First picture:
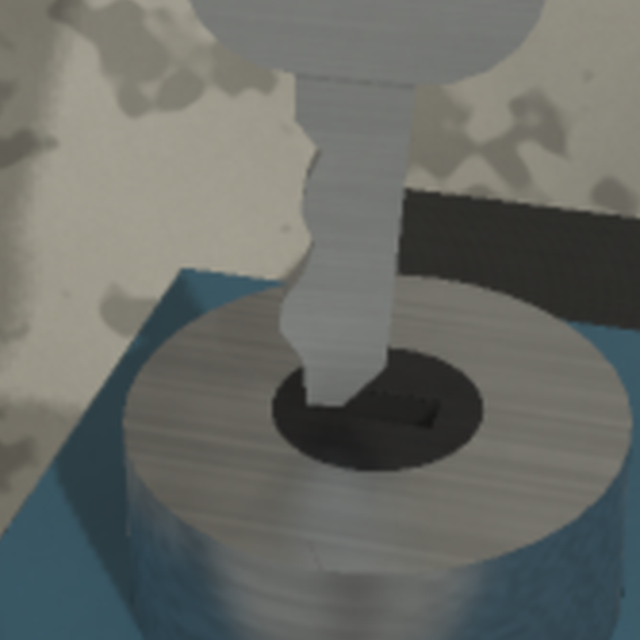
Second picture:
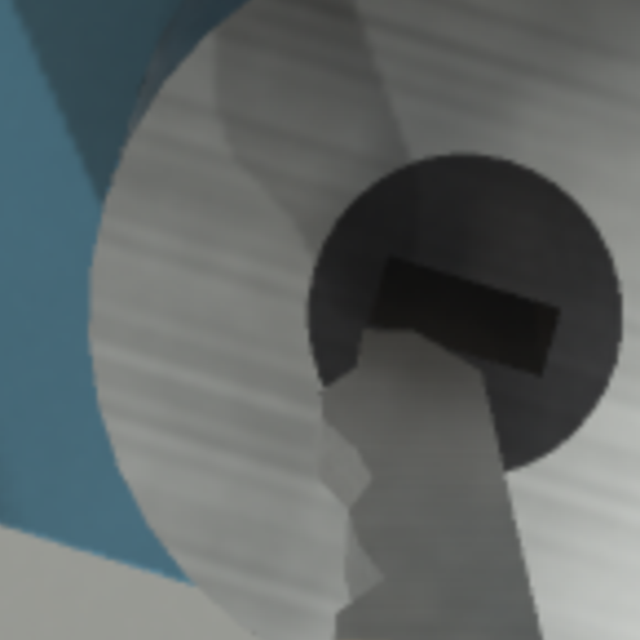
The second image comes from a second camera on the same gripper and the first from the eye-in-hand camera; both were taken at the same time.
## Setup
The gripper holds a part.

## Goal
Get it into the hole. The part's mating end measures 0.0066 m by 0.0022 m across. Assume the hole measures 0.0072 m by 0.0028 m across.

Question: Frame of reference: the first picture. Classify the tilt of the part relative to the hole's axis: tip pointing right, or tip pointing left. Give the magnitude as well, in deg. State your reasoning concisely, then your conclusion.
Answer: Tip at [325, 394]
20 mm back along its center line: [353, 90]
If it were straight, that would be at [322, 87]
The difference has a component of 30.9 px right
At about 18.25 px/mm, that's 30.9 / 18.25 = 1.7 mm
Its tail end leans asin(1.7 / 20) = 5° that way, so its tip points left
Answer: 5 deg left

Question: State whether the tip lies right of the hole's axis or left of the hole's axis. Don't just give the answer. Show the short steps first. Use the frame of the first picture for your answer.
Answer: Tip at [325, 394], hole at [377, 406]
Gap along the axis ≈ 1.6 mm
Pushed straight in, it lands at [325, 417]
Its miss has a component of 52.2 px left
Scale that way ≈ 16.88 px/mm
Offset = 52.2 / 16.88 = 3.1 mm
Answer: Left

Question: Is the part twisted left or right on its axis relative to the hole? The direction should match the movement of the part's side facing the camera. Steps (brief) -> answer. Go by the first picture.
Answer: Across its tip, its midline runs from [308, 392] to [342, 395]
Matched to the hole, that would run from [309, 390] to [341, 397]
So it's rolled about 13° right
Answer: Right

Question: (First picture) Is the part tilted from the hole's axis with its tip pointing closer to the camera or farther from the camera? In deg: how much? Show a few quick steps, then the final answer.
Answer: If it were straight, the part would be seen about 55° from end-on
It's seen about 55° from end-on
Its tail end leans 55 - 55 = 0°
Answer: 0 deg

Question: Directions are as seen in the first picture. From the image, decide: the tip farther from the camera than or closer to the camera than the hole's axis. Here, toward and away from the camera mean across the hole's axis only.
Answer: Closer

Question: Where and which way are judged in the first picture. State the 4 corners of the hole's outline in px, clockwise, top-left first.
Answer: [325, 385], [441, 402], [431, 429], [313, 411]

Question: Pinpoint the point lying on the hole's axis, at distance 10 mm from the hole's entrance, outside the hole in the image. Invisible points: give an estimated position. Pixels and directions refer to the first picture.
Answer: [378, 261]

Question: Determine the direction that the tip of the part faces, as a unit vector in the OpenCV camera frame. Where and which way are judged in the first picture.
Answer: [-0.09, 0.91, 0.40]

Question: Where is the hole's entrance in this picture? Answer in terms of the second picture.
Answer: [465, 315]

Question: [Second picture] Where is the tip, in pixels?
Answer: [386, 358]

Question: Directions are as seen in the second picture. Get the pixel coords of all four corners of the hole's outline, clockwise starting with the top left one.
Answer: [388, 254], [561, 307], [541, 376], [368, 322]

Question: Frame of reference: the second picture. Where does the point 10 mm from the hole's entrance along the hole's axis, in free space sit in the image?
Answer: [471, 444]

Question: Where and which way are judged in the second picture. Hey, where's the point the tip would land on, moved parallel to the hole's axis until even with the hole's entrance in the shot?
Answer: [386, 339]
